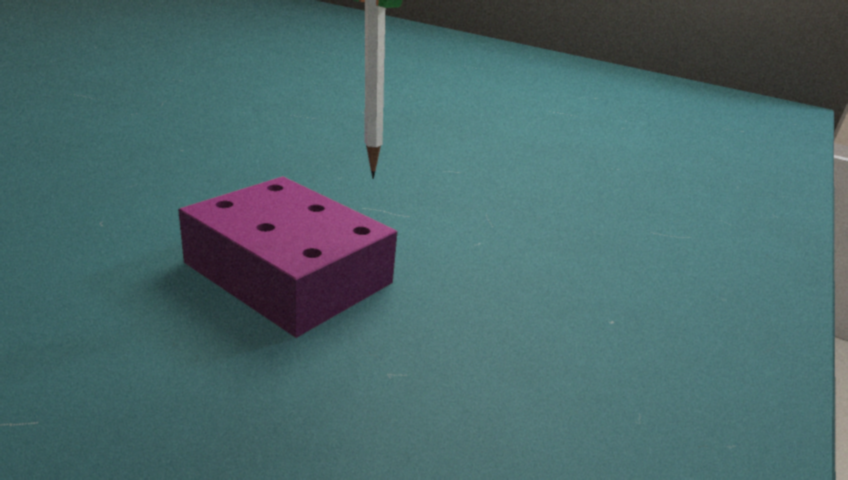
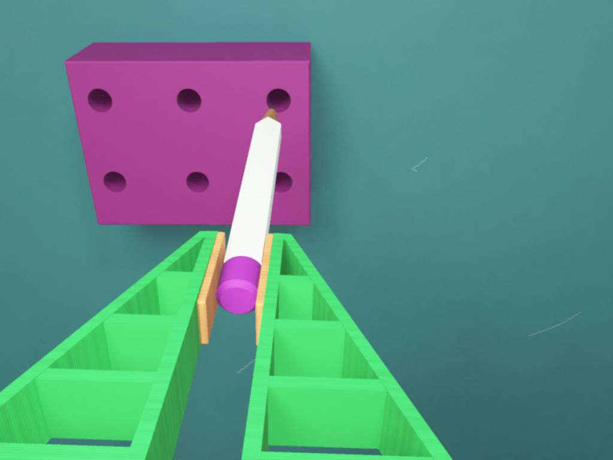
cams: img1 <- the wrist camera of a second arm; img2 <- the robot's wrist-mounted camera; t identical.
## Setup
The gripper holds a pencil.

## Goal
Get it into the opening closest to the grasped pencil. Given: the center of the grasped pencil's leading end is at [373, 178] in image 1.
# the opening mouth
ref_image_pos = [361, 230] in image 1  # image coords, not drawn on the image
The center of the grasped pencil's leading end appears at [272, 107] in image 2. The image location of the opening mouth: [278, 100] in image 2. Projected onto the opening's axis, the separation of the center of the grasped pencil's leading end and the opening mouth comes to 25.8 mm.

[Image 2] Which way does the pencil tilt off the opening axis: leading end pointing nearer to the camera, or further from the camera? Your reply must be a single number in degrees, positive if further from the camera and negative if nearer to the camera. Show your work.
If it were straight, the pencil would be seen about 18° from end-on
It's seen about 22° from end-on
Its rear end leans 22 - 18 = 4° further from the camera, so its leading end points nearer to the camera
=> -4
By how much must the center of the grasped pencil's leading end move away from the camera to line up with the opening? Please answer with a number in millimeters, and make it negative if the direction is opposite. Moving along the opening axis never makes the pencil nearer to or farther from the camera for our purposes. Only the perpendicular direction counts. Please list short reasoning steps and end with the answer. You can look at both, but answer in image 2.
Image 2: leading end at [272, 107], opening at [278, 100]
Image 1: leading end at [373, 178], opening at [361, 230]
Let g be the gap along the axis, d the offset away from image 2's camera, and s the offset to the right in image 2
s ≈ -1.5 mm
In image 2 it looks 2.3 mm out along the axis: 0.3 g + 0.95 d + 0.01 s = 2.3
In image 1 it looks 24.9 mm out along the axis: 0.88 g - 0.27 d - 0.39 s = 24.9
Solving: g = 25.9 mm, d = -5.7 mm
=> 5.7
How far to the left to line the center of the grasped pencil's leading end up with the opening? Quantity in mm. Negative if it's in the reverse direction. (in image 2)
-1.5
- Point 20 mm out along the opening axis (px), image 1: [363, 193]
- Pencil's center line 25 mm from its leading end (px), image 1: [373, 128]
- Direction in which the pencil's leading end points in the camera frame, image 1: [-0.06, 0.85, 0.53]
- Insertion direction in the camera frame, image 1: [-0.10, 0.87, 0.48]
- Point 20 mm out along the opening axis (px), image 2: [274, 119]
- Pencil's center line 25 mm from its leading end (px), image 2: [266, 141]
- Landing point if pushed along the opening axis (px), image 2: [277, 84]
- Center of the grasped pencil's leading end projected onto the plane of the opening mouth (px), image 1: [369, 226]
